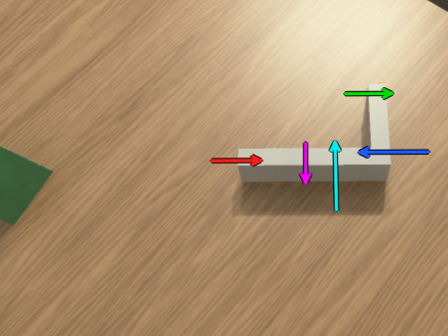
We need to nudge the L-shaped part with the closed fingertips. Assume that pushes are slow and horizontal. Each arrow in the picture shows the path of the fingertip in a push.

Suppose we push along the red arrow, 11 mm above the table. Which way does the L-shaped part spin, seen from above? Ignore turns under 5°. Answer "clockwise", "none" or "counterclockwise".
none
